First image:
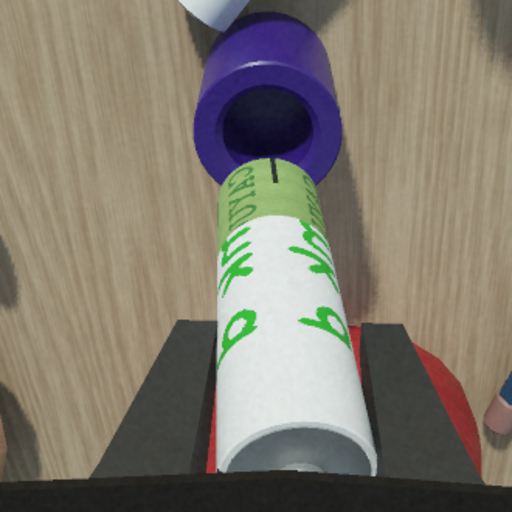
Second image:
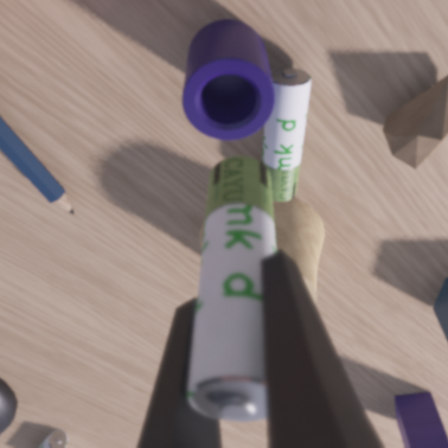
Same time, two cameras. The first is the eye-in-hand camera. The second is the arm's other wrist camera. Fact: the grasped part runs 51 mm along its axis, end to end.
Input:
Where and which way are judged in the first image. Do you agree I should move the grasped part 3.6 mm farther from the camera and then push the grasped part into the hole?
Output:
No. Swing the grasped part's back end 3° left, pivoting on its tip. Then make that move, and push it straight in.
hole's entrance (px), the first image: (267, 136)
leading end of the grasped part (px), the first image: (268, 203)
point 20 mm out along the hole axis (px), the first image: (267, 188)
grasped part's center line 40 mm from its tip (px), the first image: (289, 400)
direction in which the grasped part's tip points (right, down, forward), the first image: [-0.08, -0.59, 0.81]
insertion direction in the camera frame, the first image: [-0.02, -0.59, 0.81]
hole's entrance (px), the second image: (228, 102)
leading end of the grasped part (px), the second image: (239, 179)
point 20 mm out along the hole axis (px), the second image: (229, 140)
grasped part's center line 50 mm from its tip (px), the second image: (236, 402)
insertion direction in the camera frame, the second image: [0.03, -0.59, 0.80]
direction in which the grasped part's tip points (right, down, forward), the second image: [0.07, -0.62, 0.78]
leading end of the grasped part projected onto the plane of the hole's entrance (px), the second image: (235, 110)
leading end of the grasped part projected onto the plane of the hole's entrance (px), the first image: (268, 117)
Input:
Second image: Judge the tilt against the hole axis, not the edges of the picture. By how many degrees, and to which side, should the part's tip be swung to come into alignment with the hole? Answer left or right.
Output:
3 degrees, left
